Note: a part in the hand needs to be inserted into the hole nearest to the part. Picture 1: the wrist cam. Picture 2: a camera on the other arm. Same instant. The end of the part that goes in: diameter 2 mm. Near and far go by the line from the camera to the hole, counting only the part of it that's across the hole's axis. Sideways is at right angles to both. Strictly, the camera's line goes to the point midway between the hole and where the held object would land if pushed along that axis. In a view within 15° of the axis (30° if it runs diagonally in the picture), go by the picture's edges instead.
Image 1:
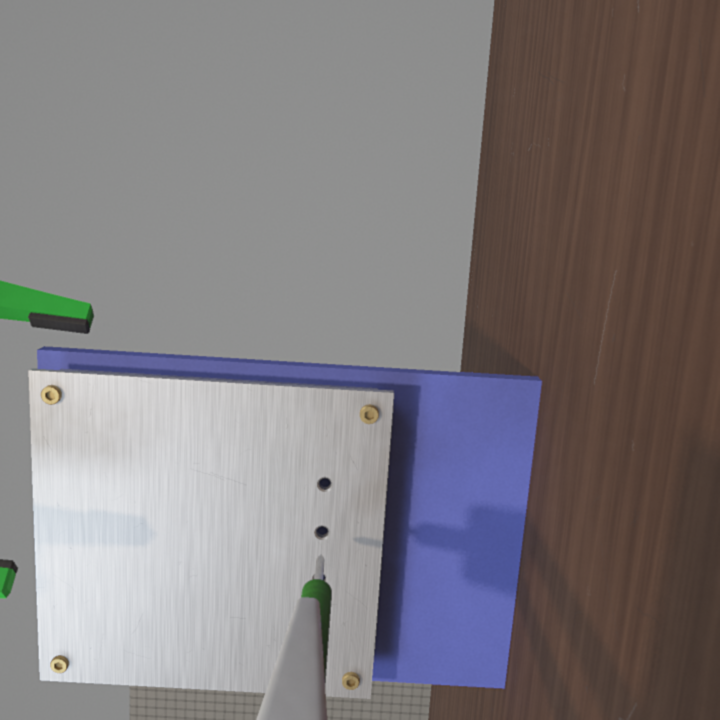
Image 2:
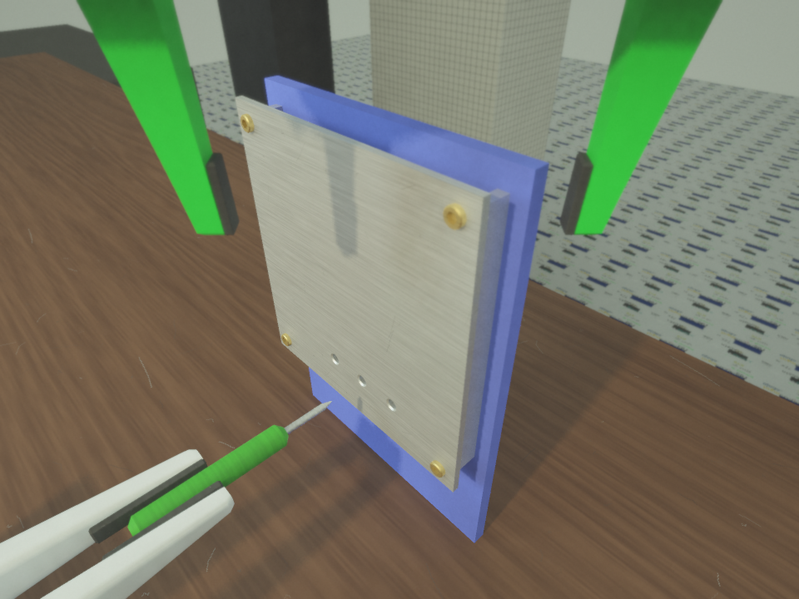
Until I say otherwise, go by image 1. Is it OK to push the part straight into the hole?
Yes. It's lined up and straight, so slide it straight in.
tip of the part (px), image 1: [321, 554]
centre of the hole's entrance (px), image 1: [322, 532]
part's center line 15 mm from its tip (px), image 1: [317, 587]
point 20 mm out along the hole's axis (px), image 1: [317, 572]
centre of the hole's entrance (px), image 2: [361, 380]
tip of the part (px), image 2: [331, 401]
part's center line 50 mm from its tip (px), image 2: [159, 515]
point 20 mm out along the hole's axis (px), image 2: [306, 417]
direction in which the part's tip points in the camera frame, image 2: [0.72, -0.42, 0.55]
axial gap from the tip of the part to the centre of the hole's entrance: 11 mm
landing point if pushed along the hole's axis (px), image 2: [361, 381]
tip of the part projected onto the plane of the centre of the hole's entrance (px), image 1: [323, 532]
